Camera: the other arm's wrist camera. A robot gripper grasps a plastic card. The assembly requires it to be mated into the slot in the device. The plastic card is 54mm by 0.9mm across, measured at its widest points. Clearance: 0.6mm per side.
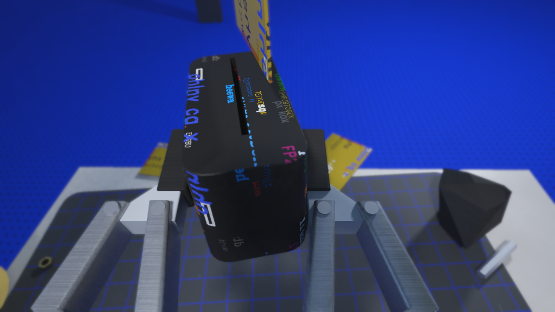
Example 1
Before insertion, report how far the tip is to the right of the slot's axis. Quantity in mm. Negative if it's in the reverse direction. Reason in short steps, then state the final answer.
Tip at [251, 48], slot at [237, 89]
Gap along the axis ≈ 11.1 mm
Pushed straight in, it lands at [254, 78]
Its miss has a component of 18.0 px right
Scale that way ≈ 2.8 px/mm
Offset = 18.0 / 2.8 = 6.4 mm
Final answer: 6.4

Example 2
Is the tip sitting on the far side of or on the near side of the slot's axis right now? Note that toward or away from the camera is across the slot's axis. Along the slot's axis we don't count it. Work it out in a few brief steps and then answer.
Tip at [251, 48], slot at [237, 89]
Gap along the axis ≈ 11.1 mm
Pushed straight in, it lands at [254, 78]
Its miss has a component of 8.8 px to the far side
Scale that way ≈ 1.3 px/mm
Offset = 8.8 / 1.3 = 6.8 mm
Final answer: far side

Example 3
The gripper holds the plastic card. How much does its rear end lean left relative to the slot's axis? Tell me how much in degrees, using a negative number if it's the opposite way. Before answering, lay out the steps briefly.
Tip at [251, 48]
10 mm back along its center line: [248, 18]
If it were straight, that would be at [248, 18]
The difference has a component of 0.0 px left
At about 3.09 px/mm, that's 0.0 / 3.09 = 0.0 mm
Its rear end leans asin(0.0 / 10) = 0° that way
Final answer: 0

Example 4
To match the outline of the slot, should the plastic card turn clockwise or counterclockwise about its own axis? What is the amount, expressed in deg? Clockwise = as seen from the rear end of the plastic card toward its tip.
clockwise, 5 degrees
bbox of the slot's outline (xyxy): [229, 57, 249, 134]
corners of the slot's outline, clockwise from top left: [229, 58], [235, 57], [249, 133], [241, 134]
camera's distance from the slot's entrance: 11.2 cm
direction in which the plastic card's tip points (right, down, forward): [0.04, 0.76, 0.65]
